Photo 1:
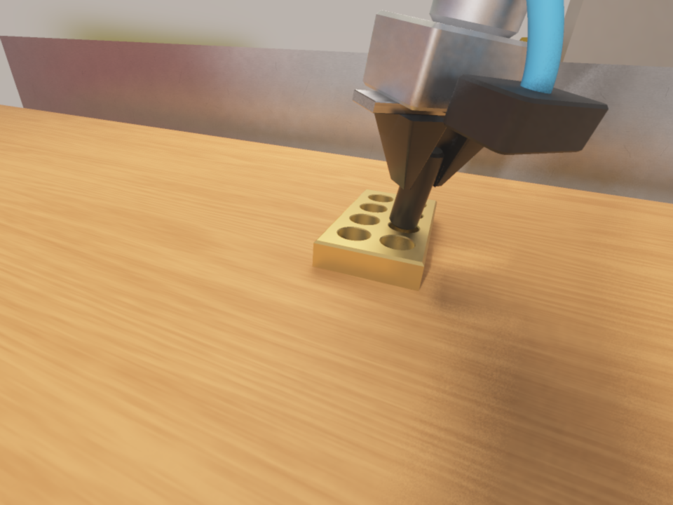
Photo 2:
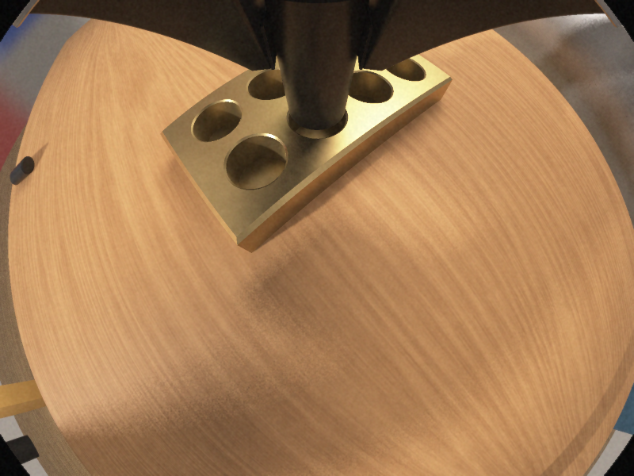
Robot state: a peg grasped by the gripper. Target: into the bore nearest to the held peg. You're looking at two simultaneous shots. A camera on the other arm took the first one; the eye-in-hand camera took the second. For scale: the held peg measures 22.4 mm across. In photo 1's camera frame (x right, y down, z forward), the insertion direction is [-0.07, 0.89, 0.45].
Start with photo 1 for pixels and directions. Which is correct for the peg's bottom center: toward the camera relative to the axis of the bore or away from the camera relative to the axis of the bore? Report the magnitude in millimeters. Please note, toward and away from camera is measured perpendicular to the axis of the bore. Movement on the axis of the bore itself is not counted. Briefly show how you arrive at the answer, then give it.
Photo 1: bottom at (402, 223), bore at (403, 226)
Photo 2: bottom at (317, 108), bore at (317, 115)
Let g be the gap along the axis, d the offset away from photo 1's camera, and s the offset to the right in photo 1
s ≈ -1.5 mm
In photo 1 it looks 2.4 mm out along the axis: 0.93 g + 0.36 d = 2.4
In photo 2 it looks -0.1 mm across the axis (right is positive): 0.68 d + 0.73 s = -0.1
Solving: g = 2.0 mm, d = 1.5 mm
Final answer: Away, 1.5 mm

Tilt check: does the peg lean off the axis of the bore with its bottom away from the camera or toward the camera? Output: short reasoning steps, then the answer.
If it were straight, the peg would be seen about 69° from end-on
It's seen about 61° from end-on
Its rear end leans 69 - 61 = 8° toward the camera, so its bottom points away from the camera
Final answer: Away

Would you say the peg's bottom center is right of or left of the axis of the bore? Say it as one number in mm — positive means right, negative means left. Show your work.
Bottom at (402, 223), bore at (403, 226)
Gap along the axis ≈ 2.1 mm
Pushed straight in, it lands at (402, 225)
Its miss has a component of 1.9 px left
Scale that way ≈ 1.32 px/mm
Offset = 1.9 / 1.32 = 1.4 mm
Final answer: -1.4

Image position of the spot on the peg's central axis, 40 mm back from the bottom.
(419, 175)

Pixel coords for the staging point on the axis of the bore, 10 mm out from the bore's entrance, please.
(406, 214)

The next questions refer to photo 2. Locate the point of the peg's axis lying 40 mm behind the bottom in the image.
(317, 34)

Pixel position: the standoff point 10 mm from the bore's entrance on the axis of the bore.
(317, 98)

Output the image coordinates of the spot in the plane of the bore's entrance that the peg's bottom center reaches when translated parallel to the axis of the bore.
(317, 111)
